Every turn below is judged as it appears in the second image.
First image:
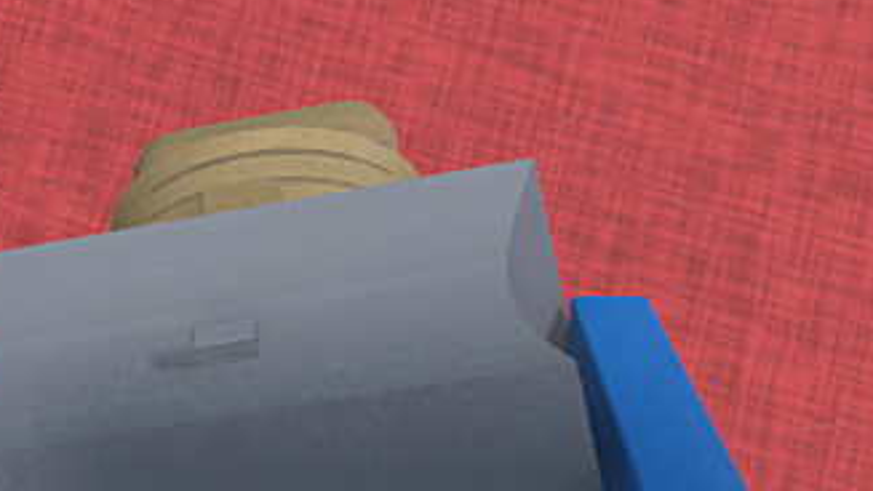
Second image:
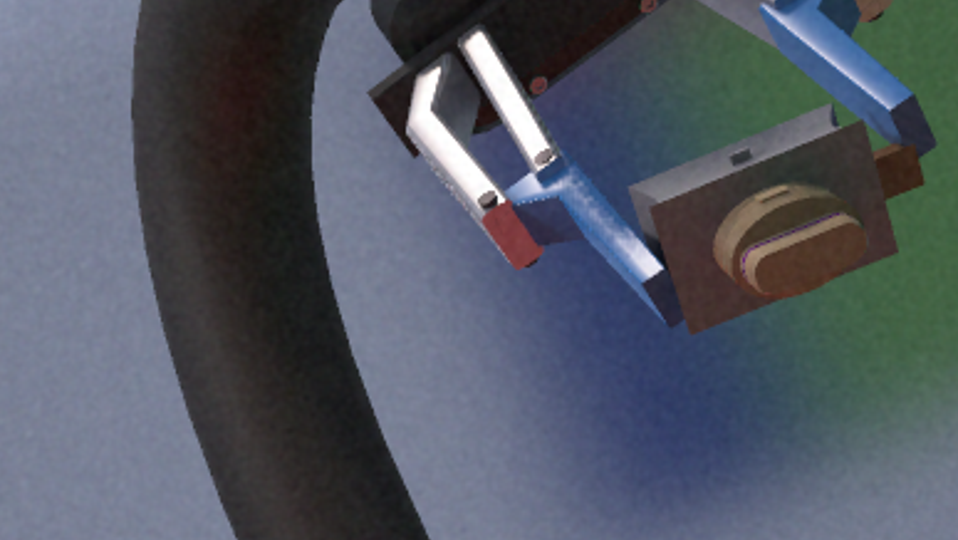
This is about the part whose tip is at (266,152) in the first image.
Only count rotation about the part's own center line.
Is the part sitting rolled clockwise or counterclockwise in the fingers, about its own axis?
clockwise
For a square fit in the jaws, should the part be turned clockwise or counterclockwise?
counterclockwise
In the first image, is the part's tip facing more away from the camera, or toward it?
away
